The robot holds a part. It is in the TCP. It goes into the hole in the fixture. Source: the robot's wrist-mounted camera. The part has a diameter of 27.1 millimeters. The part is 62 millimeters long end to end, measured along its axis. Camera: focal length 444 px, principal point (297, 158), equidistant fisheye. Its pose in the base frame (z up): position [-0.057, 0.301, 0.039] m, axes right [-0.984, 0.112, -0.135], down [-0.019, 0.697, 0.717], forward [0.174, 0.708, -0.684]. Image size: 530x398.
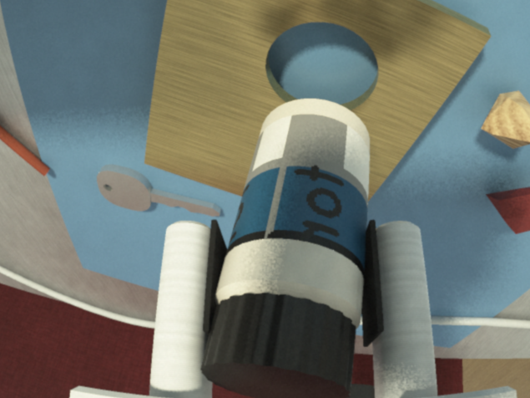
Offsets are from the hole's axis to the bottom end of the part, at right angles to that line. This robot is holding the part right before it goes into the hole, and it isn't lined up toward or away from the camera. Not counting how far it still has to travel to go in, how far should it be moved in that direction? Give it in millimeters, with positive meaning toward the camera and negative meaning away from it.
+12.3 mm
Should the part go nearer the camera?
Yes
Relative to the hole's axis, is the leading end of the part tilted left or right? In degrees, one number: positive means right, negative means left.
0
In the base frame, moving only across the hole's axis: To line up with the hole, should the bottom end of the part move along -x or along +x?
-x
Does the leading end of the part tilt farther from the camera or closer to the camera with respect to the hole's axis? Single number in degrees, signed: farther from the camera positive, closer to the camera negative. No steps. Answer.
0
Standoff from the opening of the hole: 10.4 mm
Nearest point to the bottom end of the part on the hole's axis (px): (317, 97)
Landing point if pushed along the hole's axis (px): (319, 109)
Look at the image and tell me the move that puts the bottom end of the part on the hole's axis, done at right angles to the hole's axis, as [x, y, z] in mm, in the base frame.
[-1.4, -12.3, 0.0]
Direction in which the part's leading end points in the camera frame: [0.14, -0.72, 0.68]
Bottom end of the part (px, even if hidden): (315, 136)
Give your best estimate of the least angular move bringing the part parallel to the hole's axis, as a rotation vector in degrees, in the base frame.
[0, 0, 0]
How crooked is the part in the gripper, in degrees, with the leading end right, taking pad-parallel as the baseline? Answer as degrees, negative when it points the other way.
8
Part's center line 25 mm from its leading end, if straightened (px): (303, 217)
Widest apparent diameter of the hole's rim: 113 px
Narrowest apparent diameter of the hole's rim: 92 px
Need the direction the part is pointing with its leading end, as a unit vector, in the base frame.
[0.00, 0.00, -1.00]
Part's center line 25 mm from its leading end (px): (302, 217)
